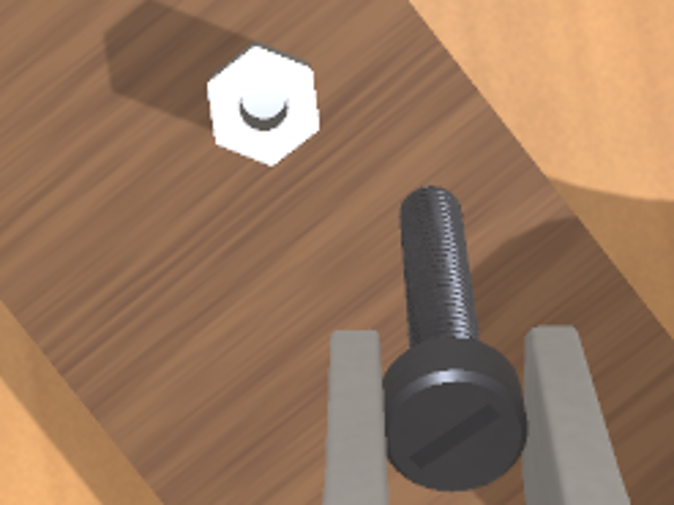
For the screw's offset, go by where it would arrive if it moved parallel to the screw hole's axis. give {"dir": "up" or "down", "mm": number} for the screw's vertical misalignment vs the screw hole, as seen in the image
{"dir": "down", "mm": 3.5}
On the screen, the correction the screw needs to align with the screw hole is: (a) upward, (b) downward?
(a) upward
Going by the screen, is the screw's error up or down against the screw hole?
The error is down on the screen.
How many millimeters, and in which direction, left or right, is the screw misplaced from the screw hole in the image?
10.4 mm, right
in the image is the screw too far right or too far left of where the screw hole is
too far right
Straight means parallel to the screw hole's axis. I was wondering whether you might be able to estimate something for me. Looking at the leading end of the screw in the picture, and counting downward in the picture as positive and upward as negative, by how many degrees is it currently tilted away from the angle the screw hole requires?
-22°
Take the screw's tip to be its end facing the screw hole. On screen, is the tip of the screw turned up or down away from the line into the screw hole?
up
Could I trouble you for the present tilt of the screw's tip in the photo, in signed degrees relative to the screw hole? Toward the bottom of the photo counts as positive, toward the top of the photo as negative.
-22°
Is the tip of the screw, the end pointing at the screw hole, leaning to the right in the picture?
Yes
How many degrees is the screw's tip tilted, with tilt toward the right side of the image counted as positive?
2°
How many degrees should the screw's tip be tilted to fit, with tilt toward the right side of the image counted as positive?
-2°
